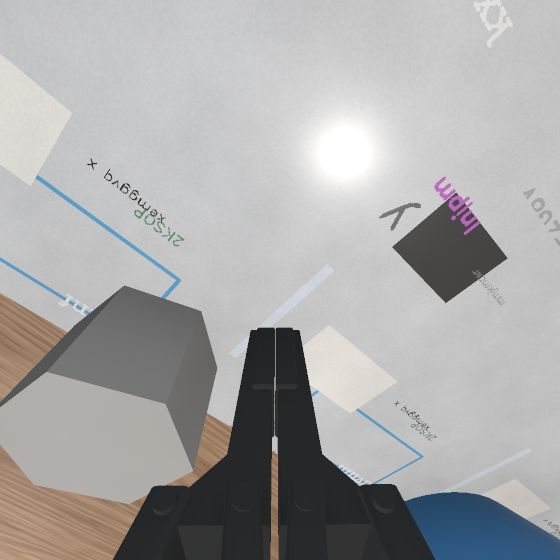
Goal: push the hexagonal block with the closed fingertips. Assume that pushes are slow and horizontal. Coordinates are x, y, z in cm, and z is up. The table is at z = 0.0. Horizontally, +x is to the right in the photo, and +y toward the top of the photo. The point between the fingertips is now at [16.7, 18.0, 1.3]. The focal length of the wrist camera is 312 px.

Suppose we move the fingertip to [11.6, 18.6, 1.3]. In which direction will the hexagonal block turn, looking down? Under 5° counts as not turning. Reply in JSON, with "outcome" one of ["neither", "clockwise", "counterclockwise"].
{"outcome": "counterclockwise"}

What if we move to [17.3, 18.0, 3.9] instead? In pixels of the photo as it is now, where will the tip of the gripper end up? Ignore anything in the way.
[292, 408]
